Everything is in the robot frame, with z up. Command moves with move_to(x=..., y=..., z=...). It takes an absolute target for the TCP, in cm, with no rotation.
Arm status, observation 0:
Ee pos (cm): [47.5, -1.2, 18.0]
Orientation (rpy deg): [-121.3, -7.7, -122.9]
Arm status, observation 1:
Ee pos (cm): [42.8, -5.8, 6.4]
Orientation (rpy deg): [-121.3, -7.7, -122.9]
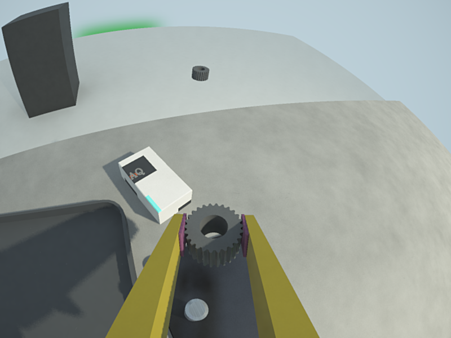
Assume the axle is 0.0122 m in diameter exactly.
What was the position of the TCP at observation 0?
[47.5, -1.2, 18.0]
